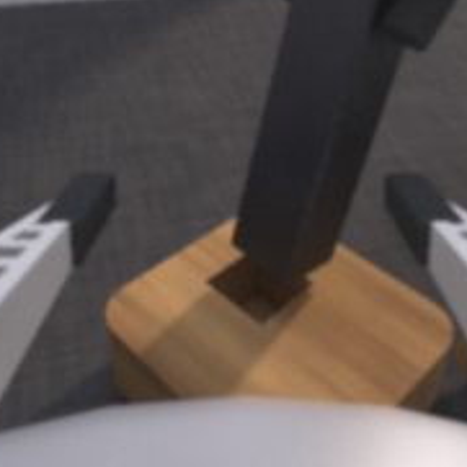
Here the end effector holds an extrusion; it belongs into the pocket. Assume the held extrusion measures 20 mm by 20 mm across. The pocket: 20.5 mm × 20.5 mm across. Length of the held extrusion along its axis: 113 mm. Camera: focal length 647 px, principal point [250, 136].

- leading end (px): [281, 250]
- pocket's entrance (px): [259, 282]
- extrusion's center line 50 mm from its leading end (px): [333, 75]
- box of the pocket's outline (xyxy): [204, 244, 314, 325]
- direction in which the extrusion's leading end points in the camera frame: [-0.21, 0.86, 0.47]
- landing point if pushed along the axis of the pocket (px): [279, 276]
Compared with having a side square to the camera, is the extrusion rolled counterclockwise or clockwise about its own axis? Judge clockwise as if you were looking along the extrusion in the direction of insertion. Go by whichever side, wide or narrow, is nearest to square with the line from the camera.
clockwise
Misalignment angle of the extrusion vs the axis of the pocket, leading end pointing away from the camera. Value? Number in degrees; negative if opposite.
-5
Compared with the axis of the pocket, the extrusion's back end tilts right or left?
right
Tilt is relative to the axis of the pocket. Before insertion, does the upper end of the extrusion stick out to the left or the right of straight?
right
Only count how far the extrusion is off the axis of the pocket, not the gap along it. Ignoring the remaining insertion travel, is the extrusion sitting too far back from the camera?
Yes.
